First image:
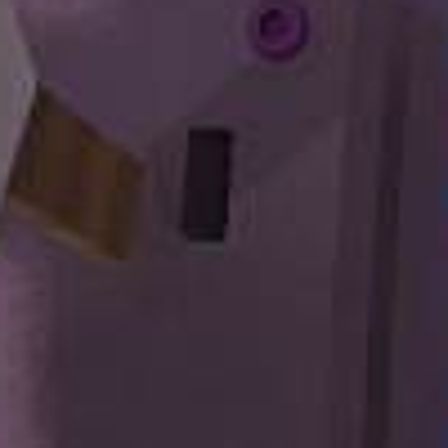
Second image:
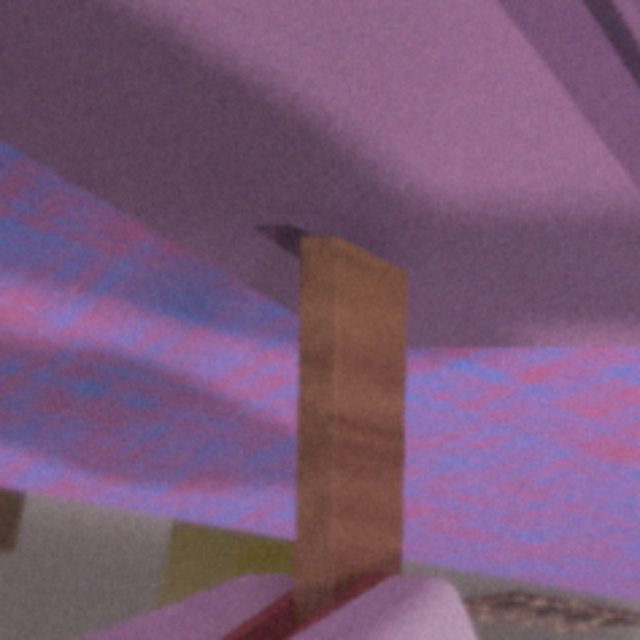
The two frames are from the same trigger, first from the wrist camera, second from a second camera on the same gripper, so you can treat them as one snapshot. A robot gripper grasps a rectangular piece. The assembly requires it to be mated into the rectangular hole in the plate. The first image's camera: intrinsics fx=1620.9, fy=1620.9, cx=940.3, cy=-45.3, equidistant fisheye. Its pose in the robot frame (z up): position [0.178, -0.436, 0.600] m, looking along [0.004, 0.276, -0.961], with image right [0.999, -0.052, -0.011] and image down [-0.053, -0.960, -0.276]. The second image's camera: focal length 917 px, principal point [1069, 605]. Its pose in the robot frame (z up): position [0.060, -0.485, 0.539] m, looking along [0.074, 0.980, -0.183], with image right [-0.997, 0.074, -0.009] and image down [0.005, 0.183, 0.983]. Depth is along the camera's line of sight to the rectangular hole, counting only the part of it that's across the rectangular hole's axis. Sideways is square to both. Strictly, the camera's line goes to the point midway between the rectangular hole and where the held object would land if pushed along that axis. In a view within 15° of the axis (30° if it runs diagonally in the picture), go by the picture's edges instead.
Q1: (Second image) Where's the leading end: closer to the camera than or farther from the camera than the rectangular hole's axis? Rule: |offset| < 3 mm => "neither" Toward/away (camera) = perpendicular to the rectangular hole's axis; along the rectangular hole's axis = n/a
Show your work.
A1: The second image: leading end at [356, 256], rectangular hole at [314, 253]
The first image: leading end at [119, 212], rectangular hole at [206, 184]
Let g be the gap along the axis, d the offset away from the second image's camera, and s the offset to the right in the second image
s ≈ 2.6 mm
In the second image it looks -0.8 mm out along the axis: 0.91 g + 0.41 d - 0.01 s = -0.8
In the first image it looks 3.9 mm across the axis (down is positive): -0.88 d - 0.47 s = 3.9
Solving: g = 1.8 mm, d = -5.8 mm
Final answer: closer

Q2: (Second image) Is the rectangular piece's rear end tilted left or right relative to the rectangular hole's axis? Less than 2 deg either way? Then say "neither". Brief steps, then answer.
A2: Leading end at [356, 256]
20 mm back along its center line: [352, 510]
If it were straight, that would be at [316, 501]
The difference has a component of 37.7 px right
At about 16.74 px/mm, that's 37.7 / 16.74 = 2.3 mm
Its rear end leans asin(2.3 / 20) = 7° that way, so its leading end points left
Final answer: right

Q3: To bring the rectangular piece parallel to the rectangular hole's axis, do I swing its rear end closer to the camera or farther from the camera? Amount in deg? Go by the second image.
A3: 7 deg closer

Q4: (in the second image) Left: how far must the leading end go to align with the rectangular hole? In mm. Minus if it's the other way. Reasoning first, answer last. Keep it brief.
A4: Leading end at [356, 256], rectangular hole at [314, 253]
Gap along the axis ≈ 1.8 mm
Pushed straight in, it lands at [360, 235]
Its miss has a component of 42.5 px right
Scale that way ≈ 16.42 px/mm
Offset = 42.5 / 16.42 = 2.6 mm
Final answer: +2.6
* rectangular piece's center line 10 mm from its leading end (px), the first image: [50, 165]
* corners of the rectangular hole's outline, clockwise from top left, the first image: [188, 126], [235, 128], [225, 243], [178, 239]
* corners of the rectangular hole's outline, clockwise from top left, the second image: [248, 225], [296, 225], [373, 279], [330, 279]
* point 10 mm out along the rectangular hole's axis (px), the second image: [294, 368]
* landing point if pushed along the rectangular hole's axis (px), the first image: [131, 216]
